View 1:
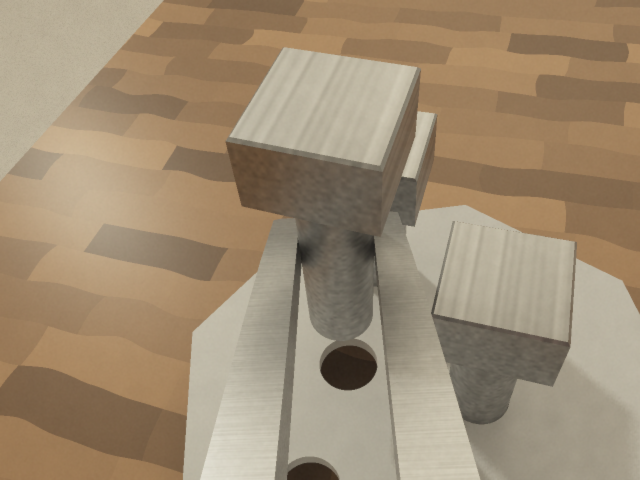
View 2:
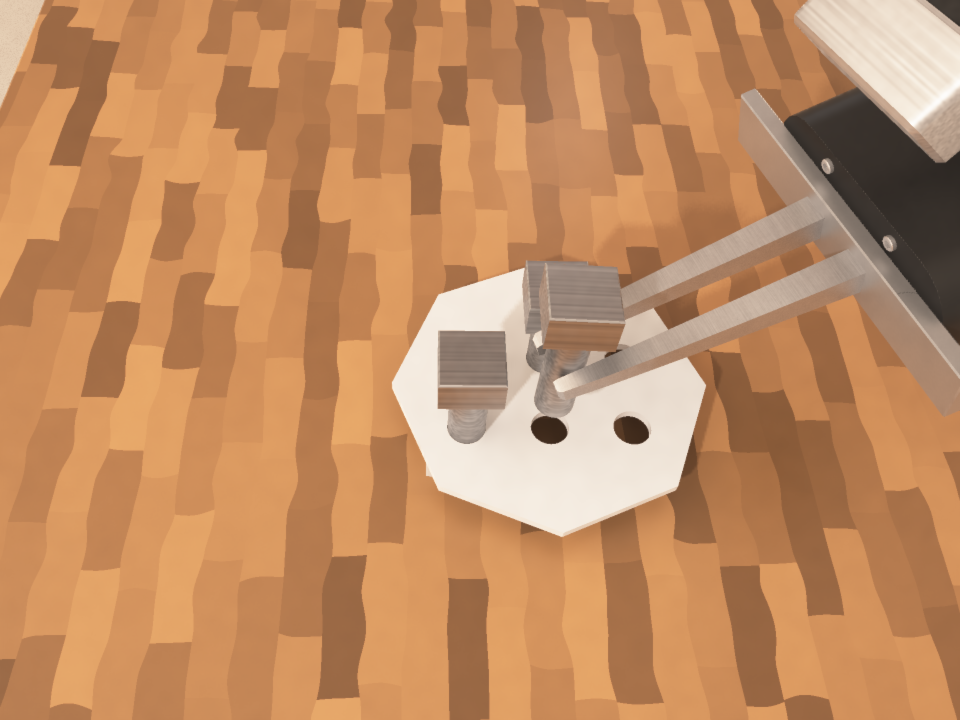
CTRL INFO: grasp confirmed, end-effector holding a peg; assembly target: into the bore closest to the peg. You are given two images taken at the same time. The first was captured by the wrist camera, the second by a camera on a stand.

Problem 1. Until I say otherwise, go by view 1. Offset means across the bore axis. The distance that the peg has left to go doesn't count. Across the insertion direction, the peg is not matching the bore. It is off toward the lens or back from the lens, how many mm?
Back from the lens, 1.6 mm.
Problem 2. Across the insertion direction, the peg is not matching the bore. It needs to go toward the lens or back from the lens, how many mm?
Toward the lens, 1.6 mm.
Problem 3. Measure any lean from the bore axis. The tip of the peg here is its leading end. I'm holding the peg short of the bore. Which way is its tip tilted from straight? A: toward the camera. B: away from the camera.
B
